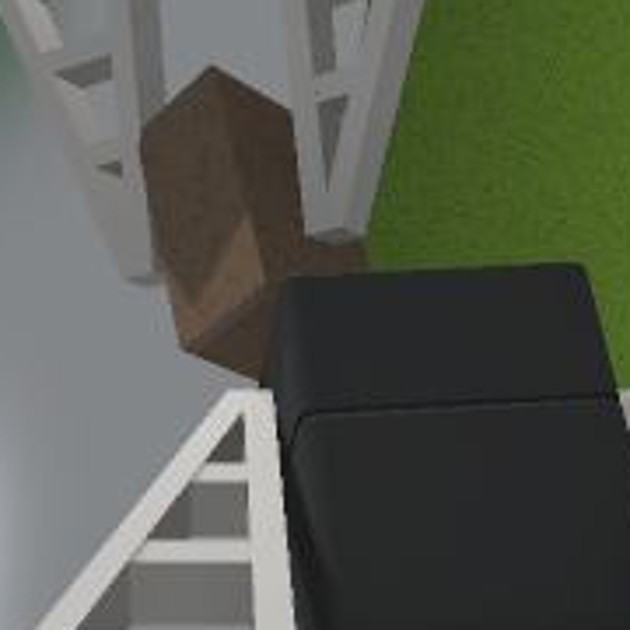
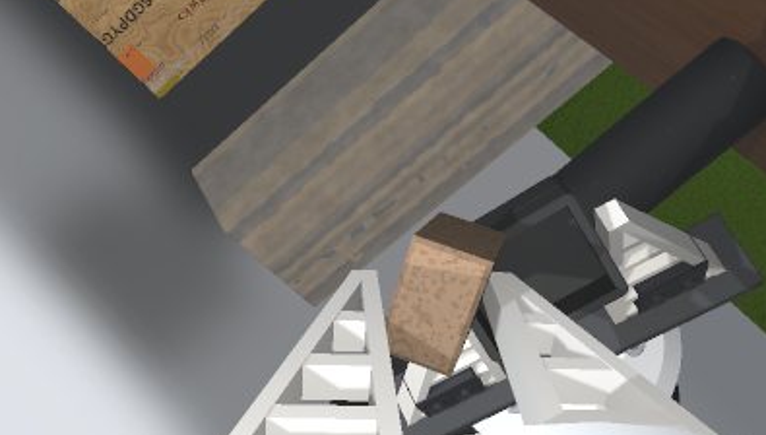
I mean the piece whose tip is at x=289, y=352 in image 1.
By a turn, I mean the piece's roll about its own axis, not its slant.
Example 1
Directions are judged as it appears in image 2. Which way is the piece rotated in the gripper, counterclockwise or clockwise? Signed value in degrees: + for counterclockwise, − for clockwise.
-16
